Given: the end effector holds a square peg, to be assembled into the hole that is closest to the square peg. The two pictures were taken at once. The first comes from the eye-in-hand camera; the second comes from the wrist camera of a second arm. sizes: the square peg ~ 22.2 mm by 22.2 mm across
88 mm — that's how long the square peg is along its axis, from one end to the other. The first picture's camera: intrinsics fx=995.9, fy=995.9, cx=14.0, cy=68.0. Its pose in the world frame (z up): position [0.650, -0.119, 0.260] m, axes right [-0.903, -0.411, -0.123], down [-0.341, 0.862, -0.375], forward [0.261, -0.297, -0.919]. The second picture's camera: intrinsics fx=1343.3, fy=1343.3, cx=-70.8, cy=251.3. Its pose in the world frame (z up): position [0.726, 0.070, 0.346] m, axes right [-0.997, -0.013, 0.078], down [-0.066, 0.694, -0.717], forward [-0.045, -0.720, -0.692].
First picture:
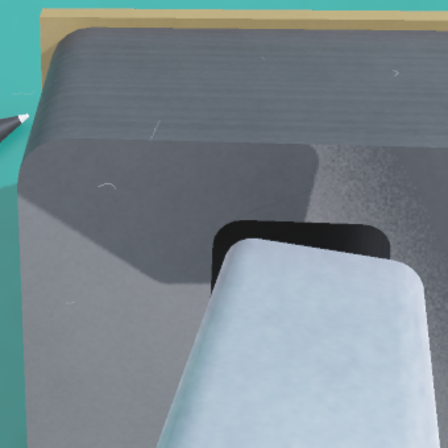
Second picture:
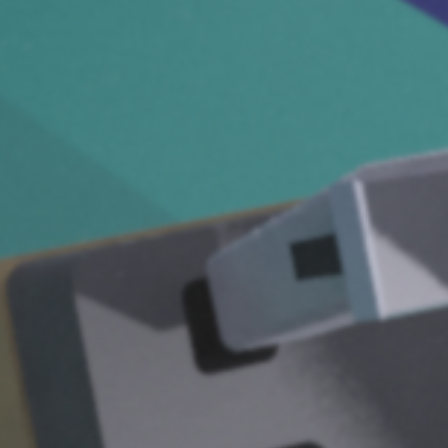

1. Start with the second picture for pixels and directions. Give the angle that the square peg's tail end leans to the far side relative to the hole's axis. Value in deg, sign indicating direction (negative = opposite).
-13
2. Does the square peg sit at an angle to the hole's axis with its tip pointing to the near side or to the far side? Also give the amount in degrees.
Far side, 13°
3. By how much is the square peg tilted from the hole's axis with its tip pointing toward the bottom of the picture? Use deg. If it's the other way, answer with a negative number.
6
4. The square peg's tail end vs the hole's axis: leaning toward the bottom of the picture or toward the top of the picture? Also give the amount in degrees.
Up, 6°
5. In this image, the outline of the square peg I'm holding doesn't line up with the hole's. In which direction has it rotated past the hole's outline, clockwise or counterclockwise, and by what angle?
Clockwise, 2°.
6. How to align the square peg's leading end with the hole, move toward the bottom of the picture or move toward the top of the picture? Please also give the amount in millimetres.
Down, 5.7 mm
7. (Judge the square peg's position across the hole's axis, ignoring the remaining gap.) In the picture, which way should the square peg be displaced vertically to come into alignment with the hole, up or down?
Down
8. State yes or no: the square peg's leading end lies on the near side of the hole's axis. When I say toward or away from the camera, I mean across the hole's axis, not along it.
Yes
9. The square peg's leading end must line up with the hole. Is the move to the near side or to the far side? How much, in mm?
Far side, 1.3 mm
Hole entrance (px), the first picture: [296, 296]
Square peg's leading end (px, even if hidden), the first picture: [314, 335]
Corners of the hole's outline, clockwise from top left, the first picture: [213, 218], [393, 225], [377, 370], [207, 361]
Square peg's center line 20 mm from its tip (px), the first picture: [302, 427]
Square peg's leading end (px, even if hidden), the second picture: [261, 295]
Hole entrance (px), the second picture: [230, 321]
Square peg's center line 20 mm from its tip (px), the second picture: [290, 282]
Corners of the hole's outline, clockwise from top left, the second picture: [178, 282], [262, 264], [281, 358], [197, 379]
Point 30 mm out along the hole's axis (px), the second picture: [300, 319]
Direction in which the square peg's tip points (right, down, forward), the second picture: [-0.07, 0.17, 0.98]
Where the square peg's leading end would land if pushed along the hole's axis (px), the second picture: [224, 297]
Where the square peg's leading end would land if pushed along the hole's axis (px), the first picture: [296, 259]
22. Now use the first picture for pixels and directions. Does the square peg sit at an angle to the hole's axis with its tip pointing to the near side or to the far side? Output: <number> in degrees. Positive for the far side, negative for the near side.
11
